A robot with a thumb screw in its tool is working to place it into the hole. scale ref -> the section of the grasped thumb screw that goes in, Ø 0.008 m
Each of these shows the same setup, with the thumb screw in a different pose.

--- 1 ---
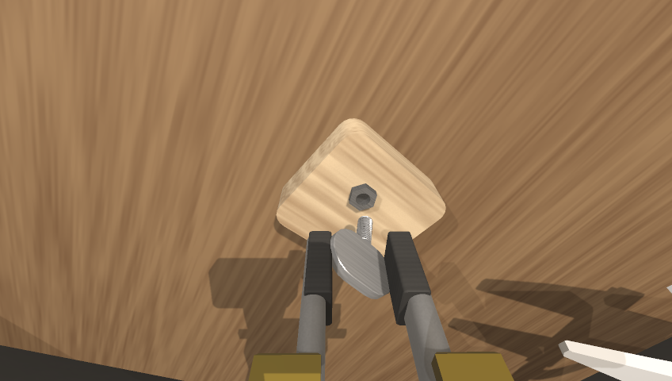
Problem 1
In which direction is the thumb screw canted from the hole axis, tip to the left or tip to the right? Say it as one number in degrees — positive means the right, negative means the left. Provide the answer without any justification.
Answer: 10
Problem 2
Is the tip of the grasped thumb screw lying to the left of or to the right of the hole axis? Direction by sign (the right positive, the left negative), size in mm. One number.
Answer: -1
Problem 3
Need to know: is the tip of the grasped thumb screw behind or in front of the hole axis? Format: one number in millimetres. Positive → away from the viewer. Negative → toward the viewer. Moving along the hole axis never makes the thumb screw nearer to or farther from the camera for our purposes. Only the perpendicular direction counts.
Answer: 4
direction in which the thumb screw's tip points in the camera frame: [0.16, -0.54, 0.83]

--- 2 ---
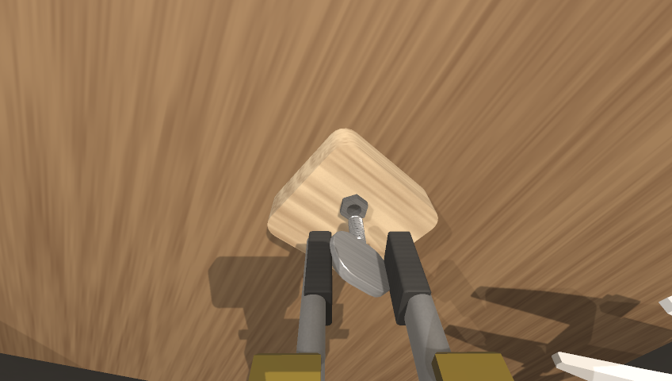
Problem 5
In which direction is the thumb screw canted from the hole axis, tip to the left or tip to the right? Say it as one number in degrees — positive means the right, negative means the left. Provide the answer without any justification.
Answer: 0
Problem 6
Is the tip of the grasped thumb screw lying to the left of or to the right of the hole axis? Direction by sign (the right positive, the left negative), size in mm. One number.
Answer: 0
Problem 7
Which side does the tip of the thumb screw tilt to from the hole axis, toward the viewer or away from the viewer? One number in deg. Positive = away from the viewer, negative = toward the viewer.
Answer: 0
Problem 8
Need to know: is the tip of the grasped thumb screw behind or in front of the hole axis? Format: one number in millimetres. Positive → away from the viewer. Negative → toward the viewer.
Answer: 0
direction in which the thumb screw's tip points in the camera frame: [-0.01, -0.54, 0.84]

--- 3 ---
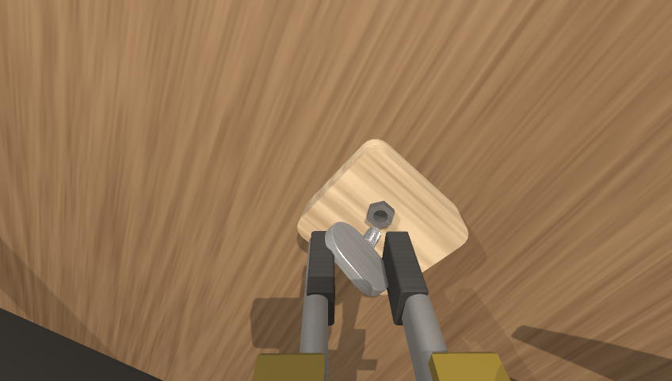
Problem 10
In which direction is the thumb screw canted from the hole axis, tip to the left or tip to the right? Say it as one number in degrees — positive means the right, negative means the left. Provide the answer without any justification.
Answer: 13
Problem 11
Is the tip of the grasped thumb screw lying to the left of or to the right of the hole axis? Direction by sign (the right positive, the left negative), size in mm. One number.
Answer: -3
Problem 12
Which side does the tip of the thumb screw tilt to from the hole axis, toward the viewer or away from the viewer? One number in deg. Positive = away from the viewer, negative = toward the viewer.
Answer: 12
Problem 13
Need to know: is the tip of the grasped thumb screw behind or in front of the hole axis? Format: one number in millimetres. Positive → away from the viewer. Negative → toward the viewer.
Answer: 3
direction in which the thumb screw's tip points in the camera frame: [0.38, -0.21, 0.90]

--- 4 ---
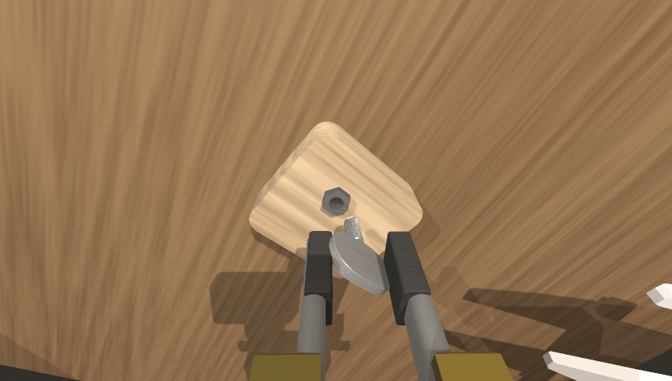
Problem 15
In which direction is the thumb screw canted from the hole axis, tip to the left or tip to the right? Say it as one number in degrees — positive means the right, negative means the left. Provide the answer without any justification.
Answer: -5
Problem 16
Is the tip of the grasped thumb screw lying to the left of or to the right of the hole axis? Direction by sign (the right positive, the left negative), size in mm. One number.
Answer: 7
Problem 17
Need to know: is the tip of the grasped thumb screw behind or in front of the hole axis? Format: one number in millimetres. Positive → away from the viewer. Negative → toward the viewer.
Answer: 7
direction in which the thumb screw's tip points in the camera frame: [-0.09, -0.50, 0.86]

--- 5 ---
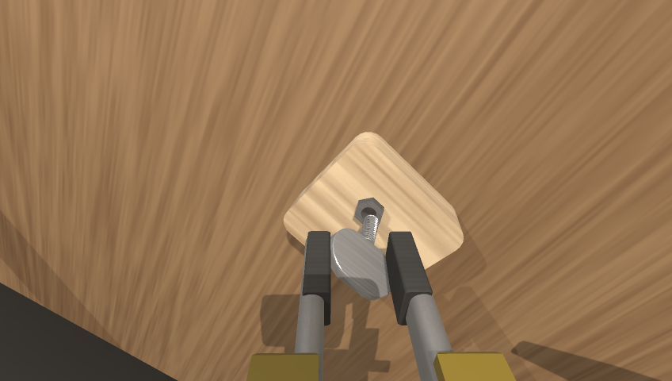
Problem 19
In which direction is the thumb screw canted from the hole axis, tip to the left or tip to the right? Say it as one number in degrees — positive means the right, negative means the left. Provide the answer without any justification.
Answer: 3
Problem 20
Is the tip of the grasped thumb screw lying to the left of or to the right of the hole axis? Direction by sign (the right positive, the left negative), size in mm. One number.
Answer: 2
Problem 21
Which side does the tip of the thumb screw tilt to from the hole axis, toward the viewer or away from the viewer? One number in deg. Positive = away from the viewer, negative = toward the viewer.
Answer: -11
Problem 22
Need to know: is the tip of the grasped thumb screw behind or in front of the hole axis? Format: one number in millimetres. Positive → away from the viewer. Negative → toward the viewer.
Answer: 2
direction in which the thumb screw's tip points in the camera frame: [0.27, -0.57, 0.78]
